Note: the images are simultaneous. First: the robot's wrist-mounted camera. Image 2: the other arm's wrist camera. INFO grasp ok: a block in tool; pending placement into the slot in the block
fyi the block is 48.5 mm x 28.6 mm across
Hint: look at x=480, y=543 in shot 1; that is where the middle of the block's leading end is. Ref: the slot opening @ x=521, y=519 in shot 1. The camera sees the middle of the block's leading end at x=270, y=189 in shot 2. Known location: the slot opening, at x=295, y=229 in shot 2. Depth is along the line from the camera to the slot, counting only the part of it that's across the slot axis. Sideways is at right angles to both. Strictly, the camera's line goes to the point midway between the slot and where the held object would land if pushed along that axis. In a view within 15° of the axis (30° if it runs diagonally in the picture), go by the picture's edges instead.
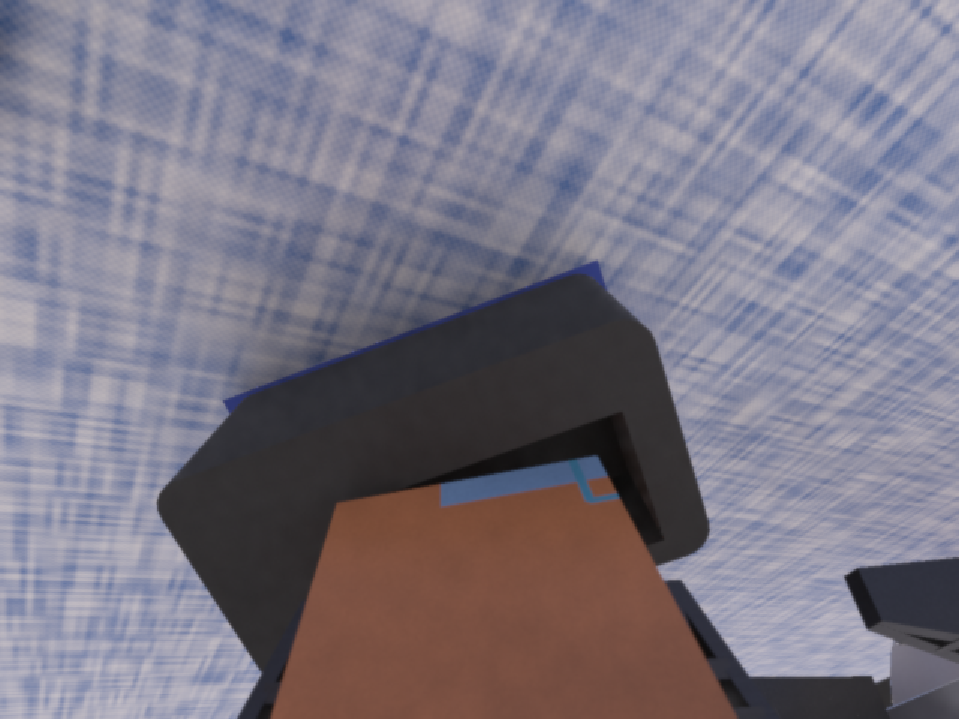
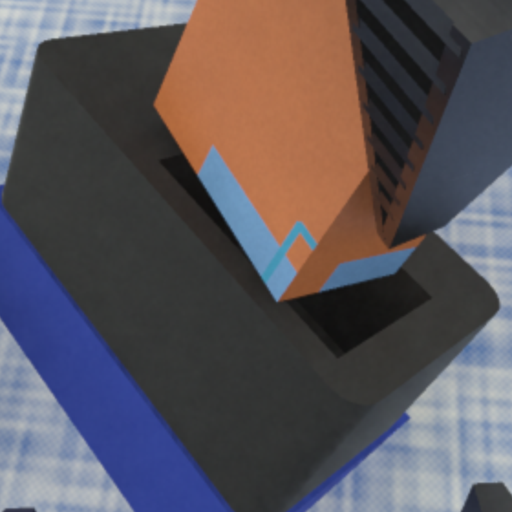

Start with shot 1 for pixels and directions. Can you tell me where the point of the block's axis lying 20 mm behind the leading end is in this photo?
x=487, y=617
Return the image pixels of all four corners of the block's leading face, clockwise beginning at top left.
x=340, y=503, x=593, y=457, x=608, y=579, x=374, y=622
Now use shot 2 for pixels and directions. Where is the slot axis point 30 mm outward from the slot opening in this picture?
x=369, y=105
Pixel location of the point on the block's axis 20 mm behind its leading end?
x=316, y=110
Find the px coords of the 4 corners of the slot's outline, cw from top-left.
x=157, y=160, x=263, y=131, x=432, y=297, x=337, y=358
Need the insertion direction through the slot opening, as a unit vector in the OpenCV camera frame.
[-0.36, 0.70, 0.62]
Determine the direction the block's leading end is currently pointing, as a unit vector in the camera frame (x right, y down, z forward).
[-0.38, 0.68, 0.63]
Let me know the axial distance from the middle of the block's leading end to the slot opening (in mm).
2.6
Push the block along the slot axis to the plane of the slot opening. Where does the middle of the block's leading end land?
x=265, y=198
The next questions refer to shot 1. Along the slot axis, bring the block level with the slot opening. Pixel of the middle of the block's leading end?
x=479, y=535
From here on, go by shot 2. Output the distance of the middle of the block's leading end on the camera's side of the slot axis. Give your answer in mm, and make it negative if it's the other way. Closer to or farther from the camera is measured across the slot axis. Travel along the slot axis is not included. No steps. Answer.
-3.7
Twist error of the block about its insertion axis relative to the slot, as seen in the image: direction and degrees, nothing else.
clockwise 11°
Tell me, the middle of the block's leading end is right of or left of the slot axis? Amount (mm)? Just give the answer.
8.0 mm left
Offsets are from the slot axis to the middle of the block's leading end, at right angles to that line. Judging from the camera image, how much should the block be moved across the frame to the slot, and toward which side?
8.0 mm toward the right
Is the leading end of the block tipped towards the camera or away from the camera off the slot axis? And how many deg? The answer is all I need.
1° away
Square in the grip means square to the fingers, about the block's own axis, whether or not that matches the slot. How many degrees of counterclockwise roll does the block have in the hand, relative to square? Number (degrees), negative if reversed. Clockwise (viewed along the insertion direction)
7
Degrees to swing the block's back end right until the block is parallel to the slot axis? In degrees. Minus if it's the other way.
-2
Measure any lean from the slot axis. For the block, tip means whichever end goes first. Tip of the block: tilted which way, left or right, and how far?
2° to the left
